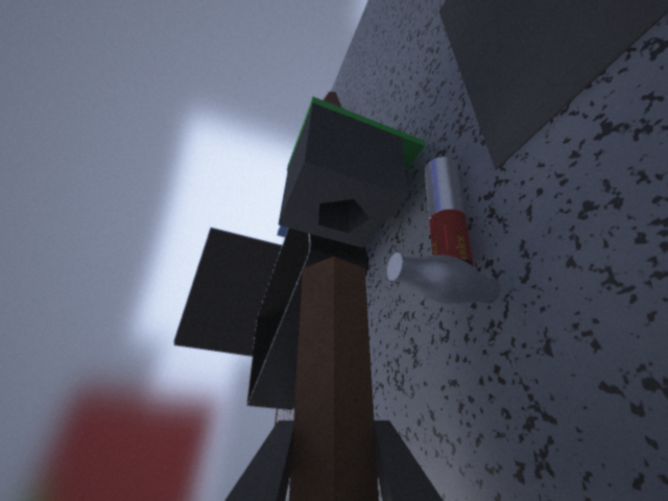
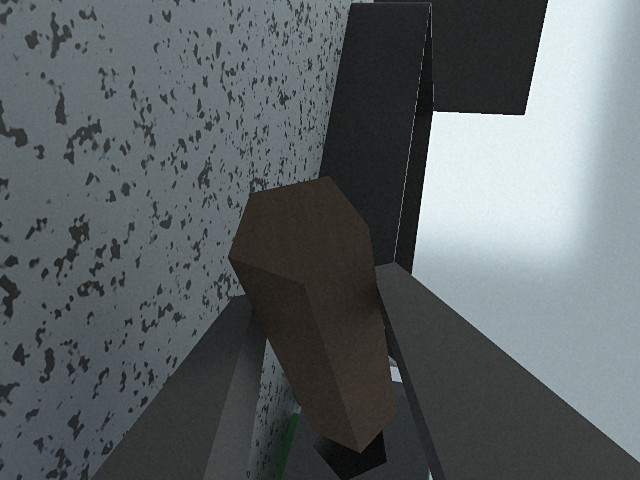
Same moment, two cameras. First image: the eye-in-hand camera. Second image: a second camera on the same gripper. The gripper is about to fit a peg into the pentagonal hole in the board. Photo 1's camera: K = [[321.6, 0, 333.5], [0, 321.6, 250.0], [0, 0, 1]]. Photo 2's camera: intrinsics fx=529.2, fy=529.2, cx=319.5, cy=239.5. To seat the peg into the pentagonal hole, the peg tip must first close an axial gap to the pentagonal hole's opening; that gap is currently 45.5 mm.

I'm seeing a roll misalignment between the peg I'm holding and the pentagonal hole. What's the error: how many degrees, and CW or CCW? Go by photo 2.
22° CCW
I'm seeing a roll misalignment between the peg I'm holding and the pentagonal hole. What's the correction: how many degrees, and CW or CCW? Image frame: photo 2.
22° CW
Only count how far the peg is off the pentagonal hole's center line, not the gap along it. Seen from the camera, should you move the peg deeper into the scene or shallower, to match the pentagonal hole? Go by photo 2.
Deeper
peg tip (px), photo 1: [333, 273]
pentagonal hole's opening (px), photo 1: [342, 216]
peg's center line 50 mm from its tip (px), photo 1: [333, 360]
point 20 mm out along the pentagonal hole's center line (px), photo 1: [341, 240]
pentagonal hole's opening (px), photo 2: [351, 441]
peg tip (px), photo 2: [352, 408]
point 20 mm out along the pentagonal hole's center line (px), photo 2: [348, 426]
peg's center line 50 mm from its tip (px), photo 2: [334, 351]
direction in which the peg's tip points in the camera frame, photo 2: [0.17, 0.64, 0.75]
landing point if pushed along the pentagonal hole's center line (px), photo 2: [359, 446]
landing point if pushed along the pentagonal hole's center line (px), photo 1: [337, 213]
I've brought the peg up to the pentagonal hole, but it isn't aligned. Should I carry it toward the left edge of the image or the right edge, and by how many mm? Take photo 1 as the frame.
The right edge, 3.4 mm
